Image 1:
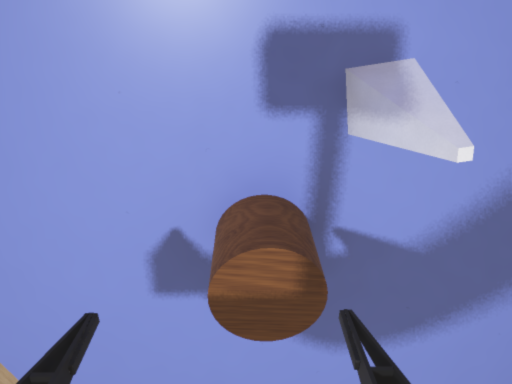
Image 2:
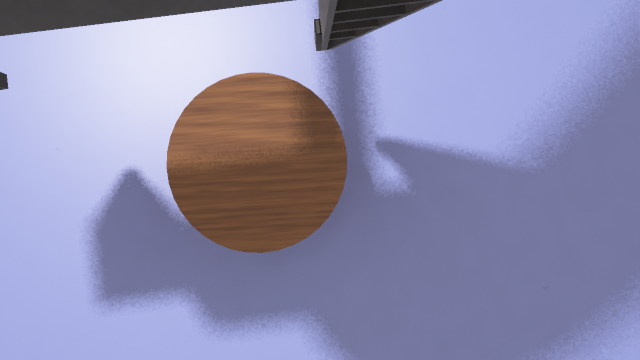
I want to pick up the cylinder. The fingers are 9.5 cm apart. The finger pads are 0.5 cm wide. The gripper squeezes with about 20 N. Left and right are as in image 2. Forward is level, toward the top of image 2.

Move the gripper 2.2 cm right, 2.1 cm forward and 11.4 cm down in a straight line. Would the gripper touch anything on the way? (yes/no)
yes
